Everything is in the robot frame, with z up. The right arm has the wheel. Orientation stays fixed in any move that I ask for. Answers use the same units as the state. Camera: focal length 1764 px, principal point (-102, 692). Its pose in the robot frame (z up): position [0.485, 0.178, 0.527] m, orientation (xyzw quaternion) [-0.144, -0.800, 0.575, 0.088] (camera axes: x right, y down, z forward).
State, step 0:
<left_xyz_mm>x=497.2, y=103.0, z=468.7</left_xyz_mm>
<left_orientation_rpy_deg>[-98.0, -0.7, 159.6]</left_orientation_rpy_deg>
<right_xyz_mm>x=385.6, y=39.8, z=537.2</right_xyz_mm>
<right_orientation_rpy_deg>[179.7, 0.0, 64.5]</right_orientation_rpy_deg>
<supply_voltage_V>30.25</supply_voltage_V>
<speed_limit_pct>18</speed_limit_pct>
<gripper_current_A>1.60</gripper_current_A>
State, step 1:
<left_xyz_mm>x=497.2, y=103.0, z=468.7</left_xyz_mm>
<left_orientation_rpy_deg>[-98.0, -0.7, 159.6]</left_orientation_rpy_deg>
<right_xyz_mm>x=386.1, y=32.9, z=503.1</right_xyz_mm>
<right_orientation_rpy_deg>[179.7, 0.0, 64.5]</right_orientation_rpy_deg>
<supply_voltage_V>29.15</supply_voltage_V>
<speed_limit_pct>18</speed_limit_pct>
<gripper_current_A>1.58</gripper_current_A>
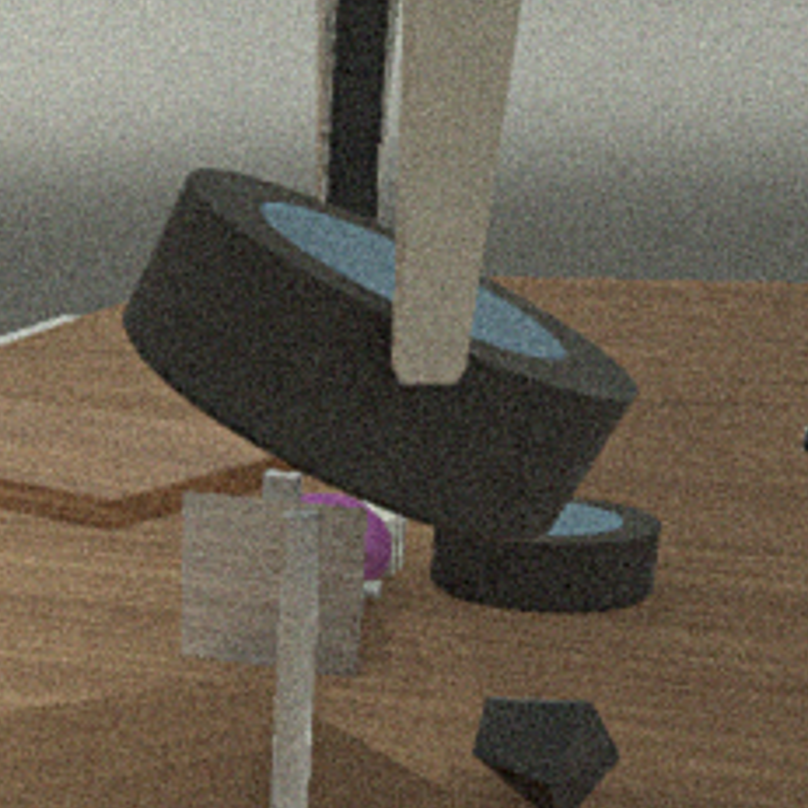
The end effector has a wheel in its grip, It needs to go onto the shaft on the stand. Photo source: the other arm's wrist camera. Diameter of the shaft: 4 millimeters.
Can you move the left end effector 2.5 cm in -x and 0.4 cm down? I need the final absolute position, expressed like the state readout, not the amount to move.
x=472.2, y=103.0, z=464.7
